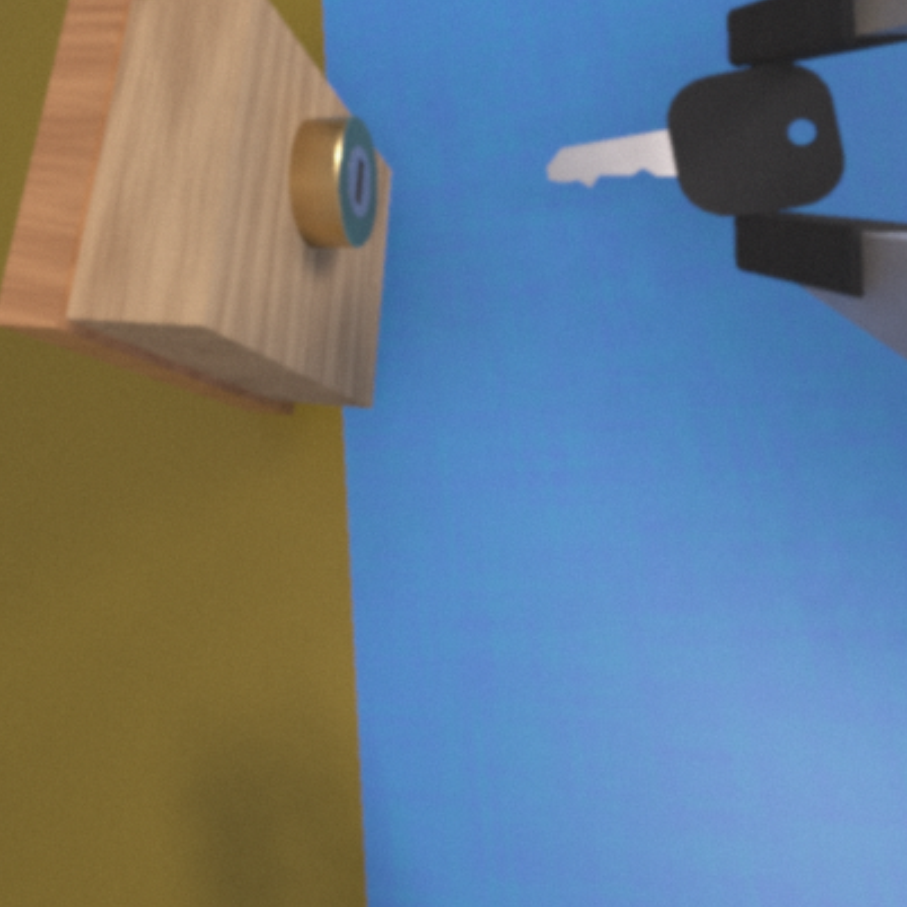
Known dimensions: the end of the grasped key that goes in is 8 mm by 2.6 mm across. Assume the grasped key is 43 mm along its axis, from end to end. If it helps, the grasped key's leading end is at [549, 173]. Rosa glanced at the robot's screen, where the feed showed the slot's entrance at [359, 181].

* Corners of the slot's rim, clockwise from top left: [358, 157], [364, 164], [360, 205], [355, 199]
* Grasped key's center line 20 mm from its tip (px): [672, 153]
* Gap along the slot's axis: 35.1 mm
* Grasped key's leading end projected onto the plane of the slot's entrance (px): [360, 179]
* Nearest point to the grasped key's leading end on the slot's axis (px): [548, 176]
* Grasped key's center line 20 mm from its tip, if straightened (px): [674, 170]
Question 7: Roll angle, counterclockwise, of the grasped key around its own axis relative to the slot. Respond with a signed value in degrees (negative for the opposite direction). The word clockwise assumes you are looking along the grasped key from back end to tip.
23
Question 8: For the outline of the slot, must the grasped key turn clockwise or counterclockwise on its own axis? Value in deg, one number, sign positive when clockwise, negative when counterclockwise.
23
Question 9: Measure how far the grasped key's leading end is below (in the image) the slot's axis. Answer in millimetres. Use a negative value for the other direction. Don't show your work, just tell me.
-0.5
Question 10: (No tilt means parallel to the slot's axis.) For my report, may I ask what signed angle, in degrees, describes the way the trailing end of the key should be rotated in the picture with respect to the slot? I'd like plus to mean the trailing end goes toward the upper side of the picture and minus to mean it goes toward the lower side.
-8°
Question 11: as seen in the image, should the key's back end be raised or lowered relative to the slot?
it should be lowered.
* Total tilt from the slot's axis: 8°
